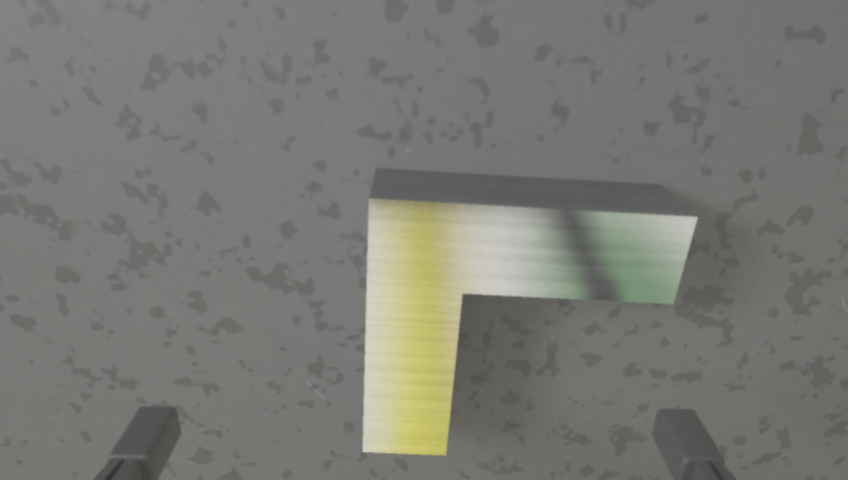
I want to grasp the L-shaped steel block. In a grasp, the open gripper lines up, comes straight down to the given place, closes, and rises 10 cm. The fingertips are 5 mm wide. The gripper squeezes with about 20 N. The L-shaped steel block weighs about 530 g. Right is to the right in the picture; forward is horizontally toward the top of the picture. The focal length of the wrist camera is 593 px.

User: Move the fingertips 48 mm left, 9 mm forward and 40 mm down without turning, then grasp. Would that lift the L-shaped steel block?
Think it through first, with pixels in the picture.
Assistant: Open fingertips: (53, 294) and (432, 296)
Their height above the table: 8 mm
Way in: a finger hits the L-shaped steel block at (437, 338).
Answer: No
